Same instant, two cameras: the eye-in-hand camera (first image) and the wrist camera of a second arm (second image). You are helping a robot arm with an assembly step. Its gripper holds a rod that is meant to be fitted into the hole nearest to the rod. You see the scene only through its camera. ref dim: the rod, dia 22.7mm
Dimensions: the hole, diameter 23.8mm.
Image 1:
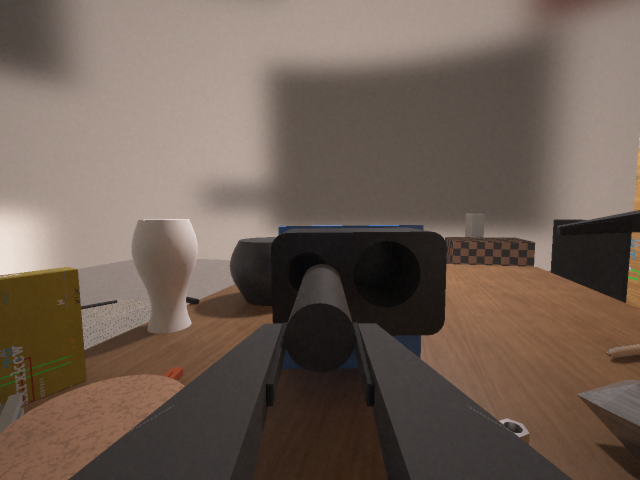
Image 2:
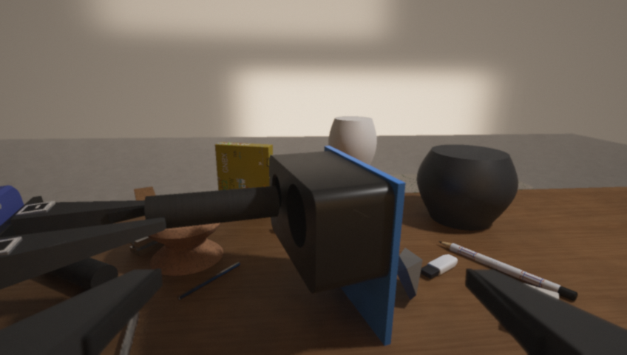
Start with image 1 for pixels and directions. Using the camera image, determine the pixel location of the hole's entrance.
(307, 275)

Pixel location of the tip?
(321, 283)

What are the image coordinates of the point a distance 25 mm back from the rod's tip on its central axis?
(321, 293)

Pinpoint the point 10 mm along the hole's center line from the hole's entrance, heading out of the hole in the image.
(307, 278)

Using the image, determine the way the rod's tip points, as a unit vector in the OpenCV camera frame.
[0.01, -0.07, 1.00]

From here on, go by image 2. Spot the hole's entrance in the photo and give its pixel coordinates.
(276, 191)

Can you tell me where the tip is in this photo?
(275, 201)

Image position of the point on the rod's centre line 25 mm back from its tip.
(241, 204)

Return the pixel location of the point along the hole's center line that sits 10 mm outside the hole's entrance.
(263, 193)

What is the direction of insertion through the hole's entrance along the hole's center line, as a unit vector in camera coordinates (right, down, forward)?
[0.94, -0.09, 0.34]

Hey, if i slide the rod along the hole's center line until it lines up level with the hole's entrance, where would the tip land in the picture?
(279, 200)

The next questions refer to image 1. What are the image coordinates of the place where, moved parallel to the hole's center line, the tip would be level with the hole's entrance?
(321, 281)

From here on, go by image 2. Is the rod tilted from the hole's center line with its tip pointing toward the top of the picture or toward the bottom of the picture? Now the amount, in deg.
1° down

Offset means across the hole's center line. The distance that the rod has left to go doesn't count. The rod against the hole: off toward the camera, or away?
toward the camera

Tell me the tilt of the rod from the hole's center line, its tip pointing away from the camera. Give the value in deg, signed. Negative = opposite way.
0

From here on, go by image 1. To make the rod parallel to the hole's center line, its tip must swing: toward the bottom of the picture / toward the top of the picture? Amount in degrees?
1° up

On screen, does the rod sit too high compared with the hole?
No

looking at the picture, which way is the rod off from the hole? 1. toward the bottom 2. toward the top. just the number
1
